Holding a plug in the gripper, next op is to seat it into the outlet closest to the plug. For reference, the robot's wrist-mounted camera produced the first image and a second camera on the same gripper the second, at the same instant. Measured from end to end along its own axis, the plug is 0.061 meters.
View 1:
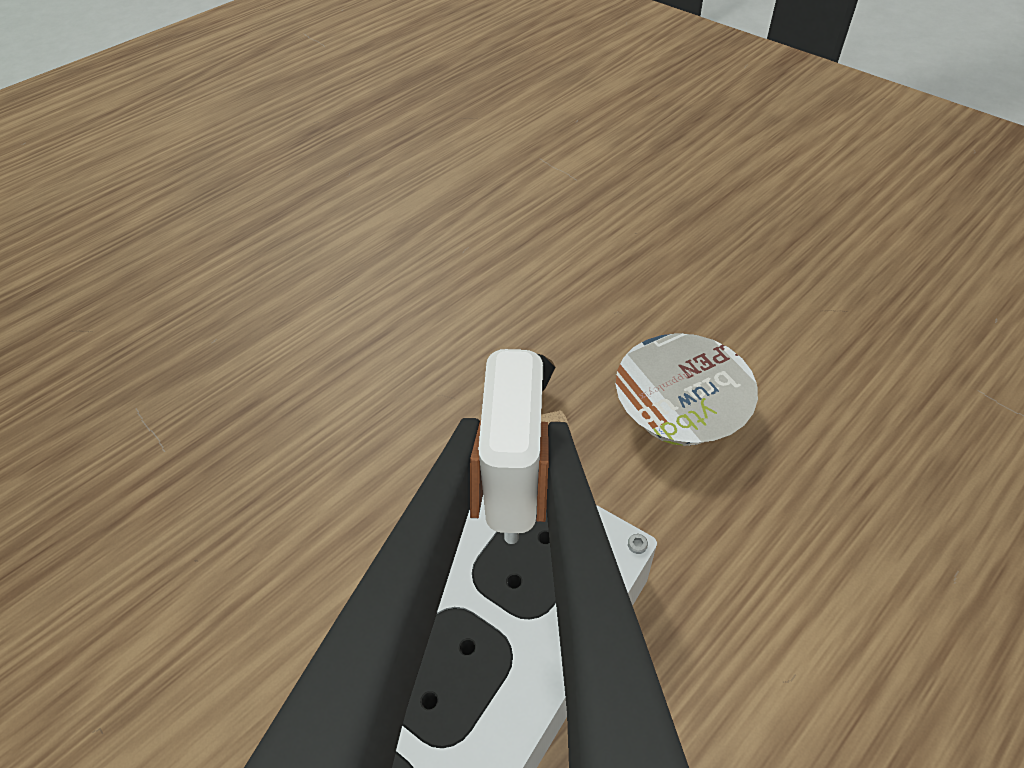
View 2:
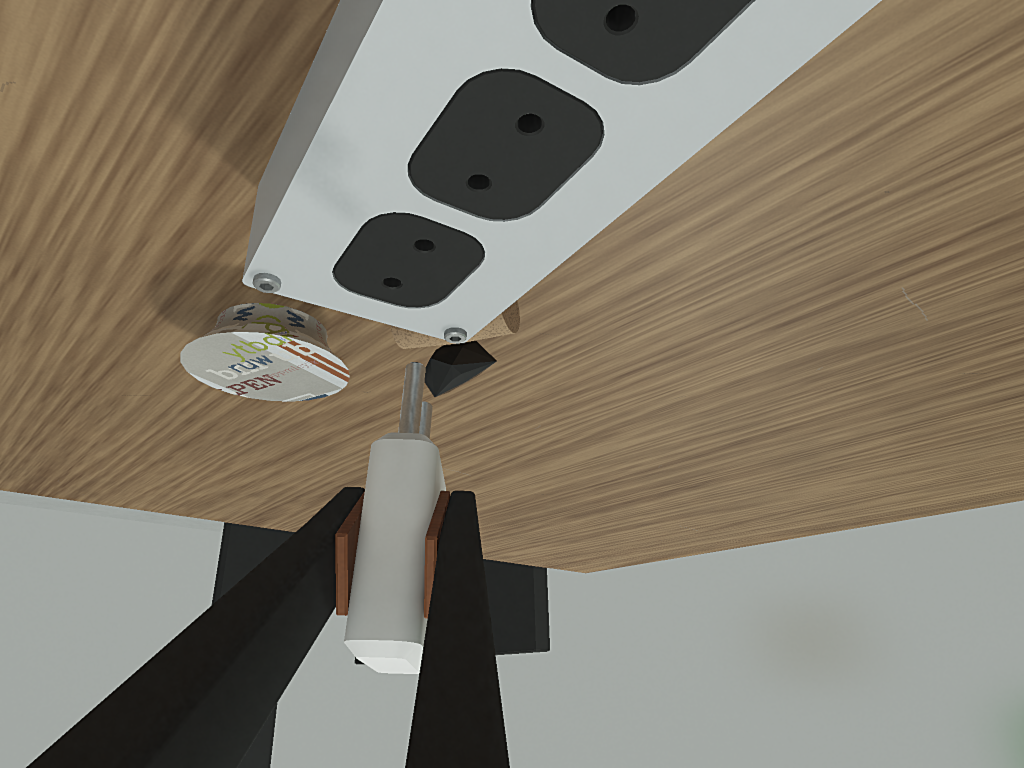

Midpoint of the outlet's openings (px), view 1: (530, 558)
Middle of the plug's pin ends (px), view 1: (513, 508)
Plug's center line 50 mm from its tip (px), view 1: (512, 423)
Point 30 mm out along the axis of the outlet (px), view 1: (526, 517)
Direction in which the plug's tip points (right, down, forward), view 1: [0.00, 0.56, 0.83]
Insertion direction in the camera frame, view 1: [0.05, 0.62, 0.78]
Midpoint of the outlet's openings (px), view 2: (407, 265)
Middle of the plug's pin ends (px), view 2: (420, 386)
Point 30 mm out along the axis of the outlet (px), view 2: (401, 374)
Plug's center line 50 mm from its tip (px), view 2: (396, 607)
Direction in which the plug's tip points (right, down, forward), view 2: [0.03, -0.88, 0.47]
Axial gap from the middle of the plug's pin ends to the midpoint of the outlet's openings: 32.2 mm
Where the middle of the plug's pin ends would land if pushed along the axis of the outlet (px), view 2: (424, 270)
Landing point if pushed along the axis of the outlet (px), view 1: (518, 553)
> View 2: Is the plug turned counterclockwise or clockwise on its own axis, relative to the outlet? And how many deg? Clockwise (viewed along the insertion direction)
Counterclockwise, 31.7°
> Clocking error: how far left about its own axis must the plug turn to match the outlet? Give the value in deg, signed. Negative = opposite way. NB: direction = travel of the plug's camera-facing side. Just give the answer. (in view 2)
-31.7
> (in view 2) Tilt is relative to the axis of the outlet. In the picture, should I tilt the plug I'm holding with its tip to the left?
Yes
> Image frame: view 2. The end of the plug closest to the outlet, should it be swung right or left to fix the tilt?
It should be swung left.
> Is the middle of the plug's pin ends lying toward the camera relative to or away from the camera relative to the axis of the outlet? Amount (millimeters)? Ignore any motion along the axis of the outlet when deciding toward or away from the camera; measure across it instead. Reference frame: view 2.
Away, 1.3 mm
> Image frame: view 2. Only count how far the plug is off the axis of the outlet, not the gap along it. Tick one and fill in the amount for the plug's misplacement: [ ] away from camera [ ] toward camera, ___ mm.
Away from camera, 1.3 mm
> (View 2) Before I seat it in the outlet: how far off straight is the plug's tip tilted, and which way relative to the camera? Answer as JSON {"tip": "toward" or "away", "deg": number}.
{"tip": "away", "deg": 3.8}
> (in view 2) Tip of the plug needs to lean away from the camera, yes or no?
No
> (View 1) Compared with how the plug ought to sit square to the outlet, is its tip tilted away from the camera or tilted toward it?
Away from the camera
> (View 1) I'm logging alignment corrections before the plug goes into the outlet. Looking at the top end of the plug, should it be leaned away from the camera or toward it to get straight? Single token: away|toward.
away
